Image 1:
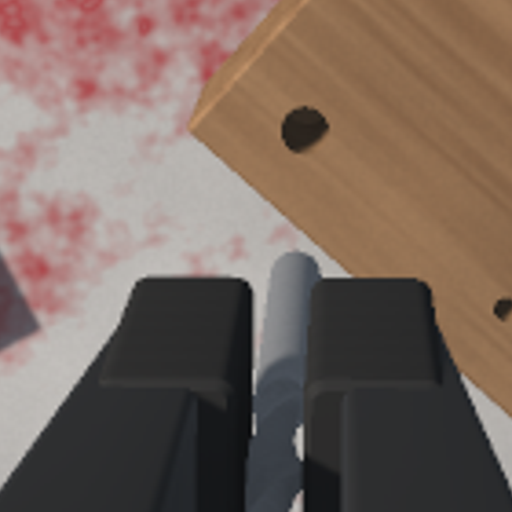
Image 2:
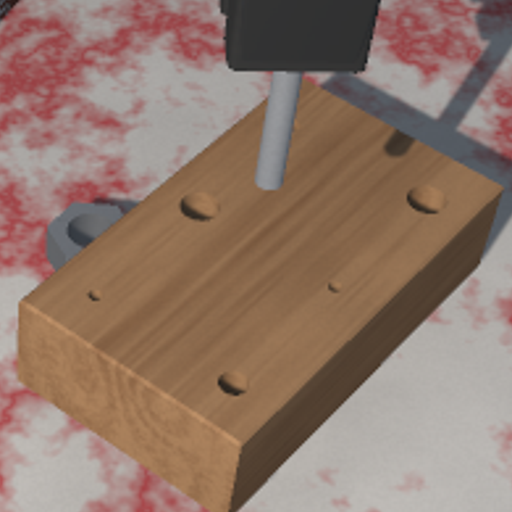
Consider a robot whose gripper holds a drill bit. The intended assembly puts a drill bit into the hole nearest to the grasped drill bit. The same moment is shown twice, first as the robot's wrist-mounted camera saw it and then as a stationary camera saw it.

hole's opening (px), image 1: (304, 130)
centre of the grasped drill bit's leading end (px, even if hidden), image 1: (295, 274)
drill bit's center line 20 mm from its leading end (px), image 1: (286, 372)
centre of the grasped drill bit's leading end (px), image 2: (268, 182)
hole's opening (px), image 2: (234, 383)
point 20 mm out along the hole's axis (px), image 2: (247, 305)
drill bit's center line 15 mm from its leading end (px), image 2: (281, 107)
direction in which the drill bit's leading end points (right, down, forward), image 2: [-0.04, 0.62, 0.78]
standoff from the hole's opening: 47.1 mm
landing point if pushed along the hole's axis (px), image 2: (233, 381)
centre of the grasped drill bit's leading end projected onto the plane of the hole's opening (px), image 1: (309, 130)
